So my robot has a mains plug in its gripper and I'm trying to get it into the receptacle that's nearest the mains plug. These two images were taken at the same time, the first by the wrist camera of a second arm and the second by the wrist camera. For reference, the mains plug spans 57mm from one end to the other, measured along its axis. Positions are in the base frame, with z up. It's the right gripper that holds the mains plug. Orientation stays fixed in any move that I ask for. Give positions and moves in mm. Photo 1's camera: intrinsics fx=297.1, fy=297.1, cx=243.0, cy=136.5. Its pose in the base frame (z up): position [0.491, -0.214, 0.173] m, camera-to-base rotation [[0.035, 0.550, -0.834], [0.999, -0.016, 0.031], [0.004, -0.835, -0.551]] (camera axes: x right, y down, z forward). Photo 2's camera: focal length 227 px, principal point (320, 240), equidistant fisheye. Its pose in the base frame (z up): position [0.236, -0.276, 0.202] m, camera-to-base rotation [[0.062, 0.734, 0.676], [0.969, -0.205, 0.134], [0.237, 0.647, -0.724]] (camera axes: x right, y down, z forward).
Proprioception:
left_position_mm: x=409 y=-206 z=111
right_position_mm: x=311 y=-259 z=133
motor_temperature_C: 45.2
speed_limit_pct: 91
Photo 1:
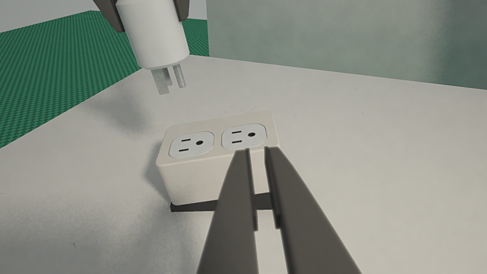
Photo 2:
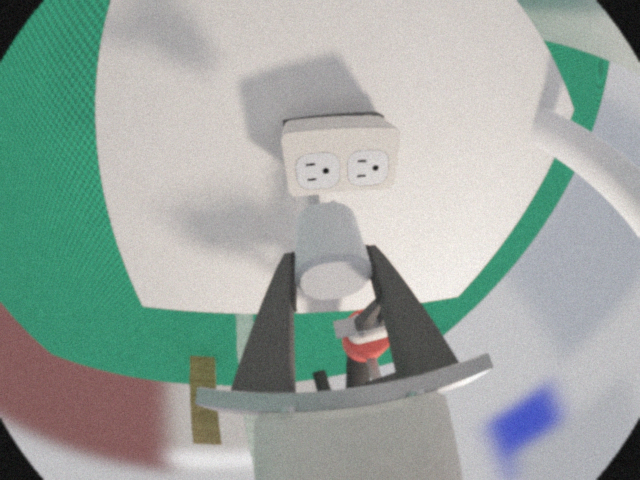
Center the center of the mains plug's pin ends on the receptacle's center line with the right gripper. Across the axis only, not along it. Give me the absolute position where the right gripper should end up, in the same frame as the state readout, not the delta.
x=311 y=-259 z=133
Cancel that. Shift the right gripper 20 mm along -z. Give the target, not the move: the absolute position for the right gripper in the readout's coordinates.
x=311 y=-259 z=113
